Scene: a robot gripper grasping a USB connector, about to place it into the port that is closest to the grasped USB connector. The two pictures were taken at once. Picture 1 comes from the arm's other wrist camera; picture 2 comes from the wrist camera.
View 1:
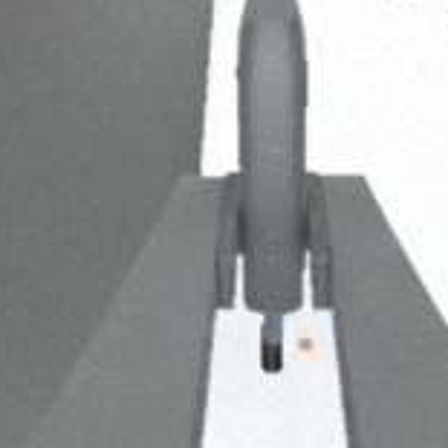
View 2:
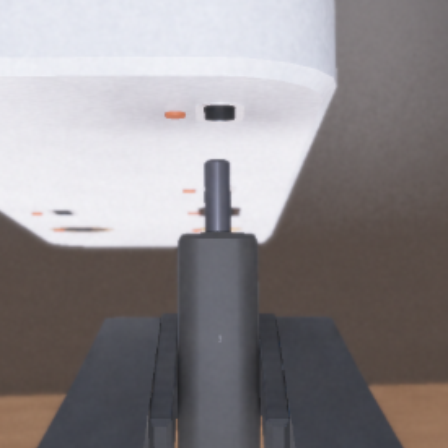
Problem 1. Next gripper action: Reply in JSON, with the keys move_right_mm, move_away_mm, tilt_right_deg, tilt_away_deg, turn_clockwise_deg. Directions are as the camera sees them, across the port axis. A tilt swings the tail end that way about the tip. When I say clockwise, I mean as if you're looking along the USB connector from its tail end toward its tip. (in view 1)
{"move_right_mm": -0.3, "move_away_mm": 0.0, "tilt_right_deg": 0, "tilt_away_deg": 0, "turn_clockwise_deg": 0}
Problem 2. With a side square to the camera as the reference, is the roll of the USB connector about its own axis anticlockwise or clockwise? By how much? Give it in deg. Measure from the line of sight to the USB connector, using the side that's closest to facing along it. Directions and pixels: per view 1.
0 degrees
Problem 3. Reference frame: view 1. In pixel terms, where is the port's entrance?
(271, 345)
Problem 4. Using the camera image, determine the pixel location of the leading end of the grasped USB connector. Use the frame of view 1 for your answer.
(273, 318)
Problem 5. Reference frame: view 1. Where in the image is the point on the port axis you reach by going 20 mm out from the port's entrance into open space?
(271, 232)
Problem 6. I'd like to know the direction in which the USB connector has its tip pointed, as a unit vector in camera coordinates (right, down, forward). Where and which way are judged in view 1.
[0.02, 0.84, 0.54]
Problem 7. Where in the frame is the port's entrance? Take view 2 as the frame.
(219, 112)
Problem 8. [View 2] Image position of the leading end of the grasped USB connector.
(217, 165)
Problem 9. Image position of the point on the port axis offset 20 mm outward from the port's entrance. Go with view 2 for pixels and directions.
(220, 321)
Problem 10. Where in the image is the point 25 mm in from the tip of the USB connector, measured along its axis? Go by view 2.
(219, 432)
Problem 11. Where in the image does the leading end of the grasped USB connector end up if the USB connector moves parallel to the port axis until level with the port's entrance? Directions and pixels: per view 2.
(216, 112)
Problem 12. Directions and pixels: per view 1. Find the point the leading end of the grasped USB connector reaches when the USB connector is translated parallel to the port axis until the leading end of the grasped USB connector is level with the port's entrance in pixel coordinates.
(273, 345)
